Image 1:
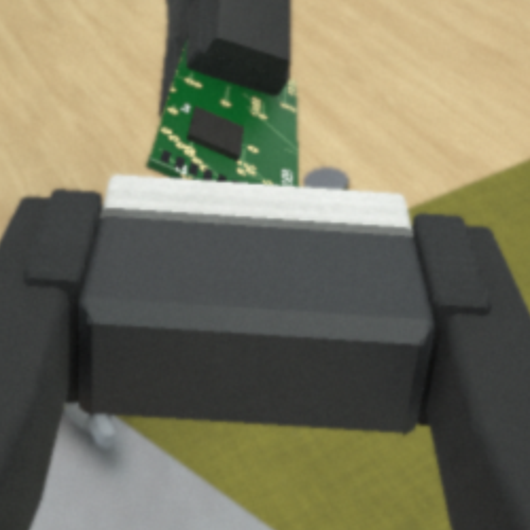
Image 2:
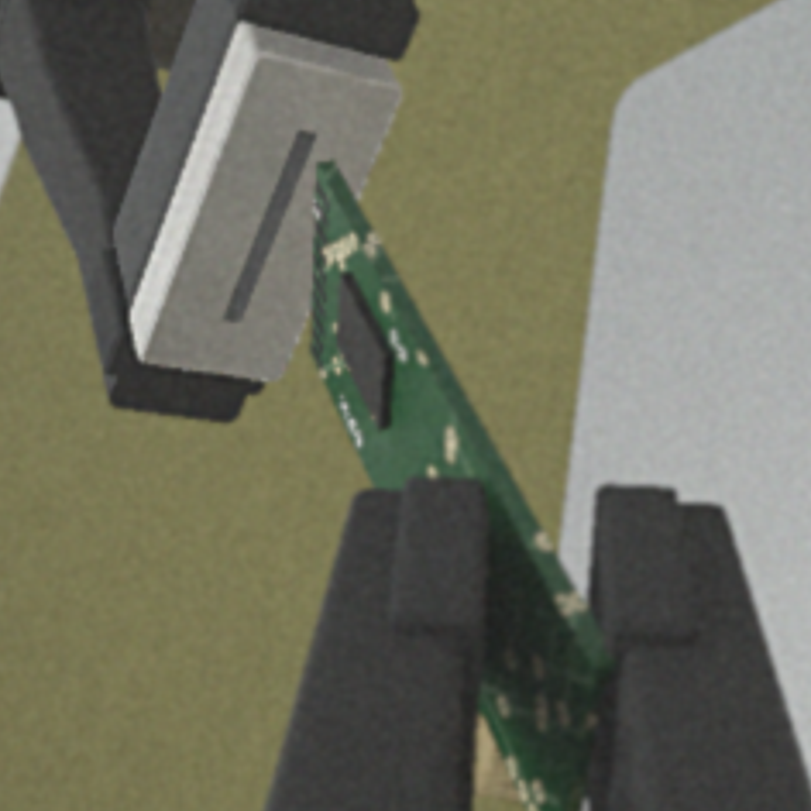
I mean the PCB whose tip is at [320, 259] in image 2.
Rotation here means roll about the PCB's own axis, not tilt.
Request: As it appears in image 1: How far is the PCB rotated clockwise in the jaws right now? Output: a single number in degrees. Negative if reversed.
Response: -3
